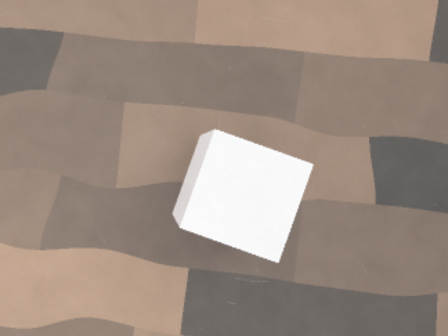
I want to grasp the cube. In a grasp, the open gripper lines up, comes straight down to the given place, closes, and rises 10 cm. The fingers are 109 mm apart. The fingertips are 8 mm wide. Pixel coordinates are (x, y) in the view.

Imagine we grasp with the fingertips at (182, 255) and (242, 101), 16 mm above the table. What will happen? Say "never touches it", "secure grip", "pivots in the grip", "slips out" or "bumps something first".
secure grip
